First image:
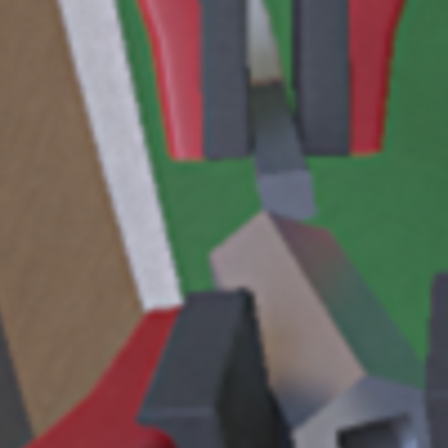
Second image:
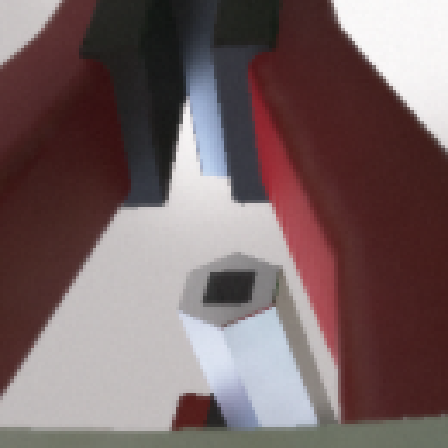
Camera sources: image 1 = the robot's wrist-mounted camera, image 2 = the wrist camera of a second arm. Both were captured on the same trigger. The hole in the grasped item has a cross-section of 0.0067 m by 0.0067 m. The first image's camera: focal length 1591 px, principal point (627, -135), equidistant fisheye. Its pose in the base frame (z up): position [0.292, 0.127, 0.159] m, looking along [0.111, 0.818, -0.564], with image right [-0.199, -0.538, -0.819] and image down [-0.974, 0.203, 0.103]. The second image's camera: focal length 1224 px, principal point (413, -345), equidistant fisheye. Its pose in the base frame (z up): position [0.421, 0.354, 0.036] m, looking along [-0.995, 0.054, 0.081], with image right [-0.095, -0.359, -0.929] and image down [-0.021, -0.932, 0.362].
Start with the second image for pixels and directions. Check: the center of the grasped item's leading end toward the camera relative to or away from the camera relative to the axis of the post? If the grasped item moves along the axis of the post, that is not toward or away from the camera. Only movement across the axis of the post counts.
Away
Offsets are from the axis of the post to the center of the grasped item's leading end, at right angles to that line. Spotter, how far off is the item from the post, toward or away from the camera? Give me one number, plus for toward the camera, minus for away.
-1.2 mm
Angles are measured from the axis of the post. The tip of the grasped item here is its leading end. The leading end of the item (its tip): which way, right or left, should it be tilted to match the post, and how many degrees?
Right, 7°
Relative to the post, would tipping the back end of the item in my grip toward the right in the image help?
No
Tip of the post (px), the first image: (287, 196)
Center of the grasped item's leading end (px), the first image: (274, 274)
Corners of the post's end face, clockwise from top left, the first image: (257, 176), (309, 168), (316, 217), (265, 224)
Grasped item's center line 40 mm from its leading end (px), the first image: (368, 438)
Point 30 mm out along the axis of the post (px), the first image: (311, 292)
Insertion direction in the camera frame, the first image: [-0.28, -0.14, 0.95]
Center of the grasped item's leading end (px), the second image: (229, 287)
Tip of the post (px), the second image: (230, 160)
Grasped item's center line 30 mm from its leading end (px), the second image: (283, 422)
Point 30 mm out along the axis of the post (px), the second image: (260, 323)
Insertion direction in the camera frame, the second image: [-0.06, -0.96, -0.27]
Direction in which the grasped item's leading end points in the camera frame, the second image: [-0.18, -0.95, -0.26]
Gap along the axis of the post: 23.1 mm
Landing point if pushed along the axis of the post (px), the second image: (203, 158)
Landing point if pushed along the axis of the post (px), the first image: (260, 203)
